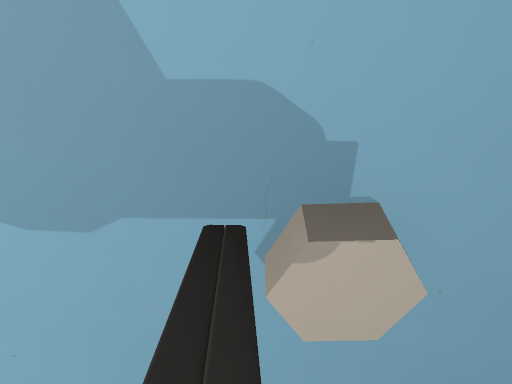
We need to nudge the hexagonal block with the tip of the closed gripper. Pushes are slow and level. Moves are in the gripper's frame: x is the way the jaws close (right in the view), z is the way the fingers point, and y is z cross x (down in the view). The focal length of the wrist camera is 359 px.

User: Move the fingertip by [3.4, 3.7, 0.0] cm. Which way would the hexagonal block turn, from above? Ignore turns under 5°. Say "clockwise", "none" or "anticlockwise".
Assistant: anticlockwise

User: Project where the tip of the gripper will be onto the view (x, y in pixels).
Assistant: [323, 314]
